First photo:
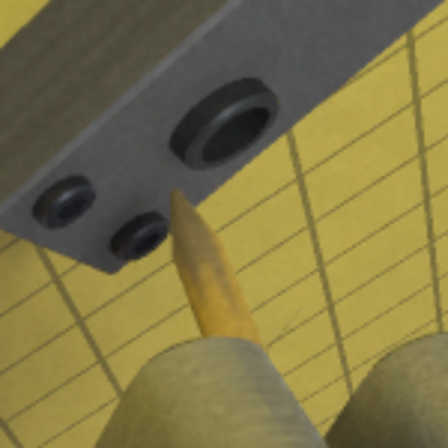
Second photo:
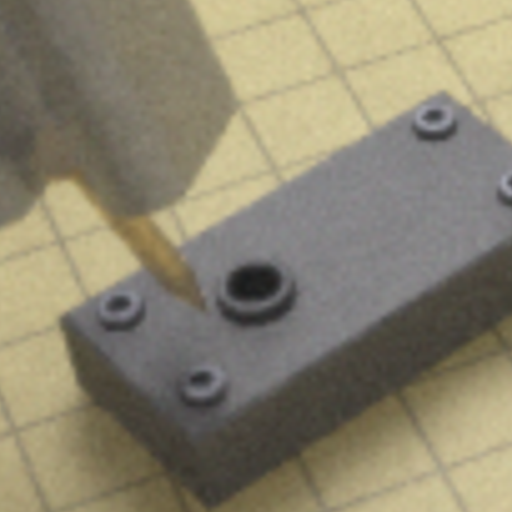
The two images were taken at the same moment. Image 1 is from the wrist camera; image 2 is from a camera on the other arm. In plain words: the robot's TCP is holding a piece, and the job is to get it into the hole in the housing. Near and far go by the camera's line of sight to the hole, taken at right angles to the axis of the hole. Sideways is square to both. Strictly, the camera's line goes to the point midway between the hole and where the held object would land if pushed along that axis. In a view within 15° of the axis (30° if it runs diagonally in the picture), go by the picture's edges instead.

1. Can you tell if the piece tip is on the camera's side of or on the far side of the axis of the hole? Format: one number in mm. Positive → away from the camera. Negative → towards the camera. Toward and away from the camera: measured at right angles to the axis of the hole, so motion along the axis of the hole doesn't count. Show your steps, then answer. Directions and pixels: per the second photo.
The second photo: leading end at (205, 311), hole at (254, 283)
The first photo: leading end at (174, 190), hole at (235, 135)
Let g be the gap along the axis, d the offset away from the second photo's camera, and s the offset to the right in the second photo
s ≈ -6.1 mm
In the second photo it looks -2.2 mm out along the axis: 0.72 g + 0.7 d + 0.01 s = -2.2
In the first photo it looks 0.5 mm out along the axis: 0.92 g - 0.37 d + 0.15 s = 0.5
Solving: g = 0.2 mm, d = -3.3 mm
So: -3.3
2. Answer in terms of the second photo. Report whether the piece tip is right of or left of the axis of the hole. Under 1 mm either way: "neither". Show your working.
Leading end at (205, 311), hole at (254, 283)
Gap along the axis ≈ 0.3 mm
Pushed straight in, it lands at (206, 313)
Its miss has a component of 53.2 px left
Scale that way ≈ 8.71 px/mm
Offset = 53.2 / 8.71 = 6.1 mm
So: Left
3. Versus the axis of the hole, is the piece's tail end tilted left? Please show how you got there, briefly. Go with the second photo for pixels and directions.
Leading end at (205, 311)
30 mm back along its center line: (66, 145)
If it were straight, that would be at (160, 117)
The difference has a component of 98.3 px left
At about 9.51 px/mm, that's 98.3 / 9.51 = 10.3 mm
Its tail end leans asin(10.3 / 30) = 20° that way, so its leading end points right
So: Yes
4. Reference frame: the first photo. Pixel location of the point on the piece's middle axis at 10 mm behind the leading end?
(209, 281)
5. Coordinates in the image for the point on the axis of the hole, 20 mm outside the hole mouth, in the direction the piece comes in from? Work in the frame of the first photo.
(400, 294)
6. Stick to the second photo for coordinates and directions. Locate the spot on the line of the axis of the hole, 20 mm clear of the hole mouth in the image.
(227, 157)
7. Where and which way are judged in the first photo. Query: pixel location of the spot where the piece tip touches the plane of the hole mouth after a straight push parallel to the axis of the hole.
(172, 188)
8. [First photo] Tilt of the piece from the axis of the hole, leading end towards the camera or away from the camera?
Away
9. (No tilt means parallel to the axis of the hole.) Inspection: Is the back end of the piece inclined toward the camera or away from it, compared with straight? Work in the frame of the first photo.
The back end is inclined 9° toward the camera.
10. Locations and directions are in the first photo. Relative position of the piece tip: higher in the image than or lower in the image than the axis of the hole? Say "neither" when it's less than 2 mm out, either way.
Lower
